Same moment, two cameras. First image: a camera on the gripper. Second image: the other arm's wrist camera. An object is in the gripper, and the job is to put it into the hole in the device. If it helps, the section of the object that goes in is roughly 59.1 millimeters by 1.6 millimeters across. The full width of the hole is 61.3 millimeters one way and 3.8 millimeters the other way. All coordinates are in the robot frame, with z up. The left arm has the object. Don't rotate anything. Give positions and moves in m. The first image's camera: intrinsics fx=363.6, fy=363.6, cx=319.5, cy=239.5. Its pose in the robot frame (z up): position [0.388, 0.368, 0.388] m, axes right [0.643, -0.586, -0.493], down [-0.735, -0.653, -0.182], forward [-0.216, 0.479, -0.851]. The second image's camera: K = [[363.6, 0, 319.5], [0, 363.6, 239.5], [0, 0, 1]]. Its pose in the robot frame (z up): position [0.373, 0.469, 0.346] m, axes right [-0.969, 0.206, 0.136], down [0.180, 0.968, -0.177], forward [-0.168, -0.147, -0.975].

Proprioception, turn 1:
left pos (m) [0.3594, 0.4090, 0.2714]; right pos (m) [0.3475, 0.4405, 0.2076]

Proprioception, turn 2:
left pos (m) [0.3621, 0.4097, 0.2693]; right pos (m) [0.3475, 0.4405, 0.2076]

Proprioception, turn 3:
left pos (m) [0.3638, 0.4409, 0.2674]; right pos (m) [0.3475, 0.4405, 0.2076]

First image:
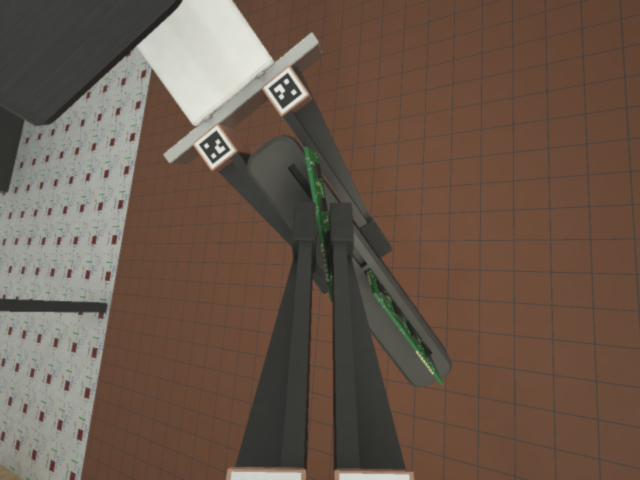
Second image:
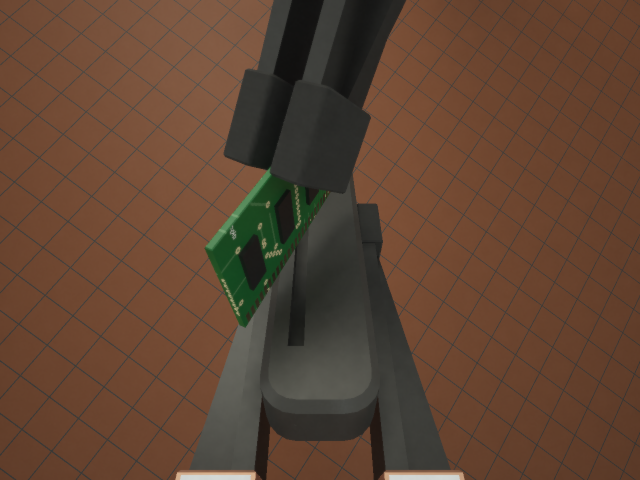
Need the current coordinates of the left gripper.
[0.3638, 0.4409, 0.2674]
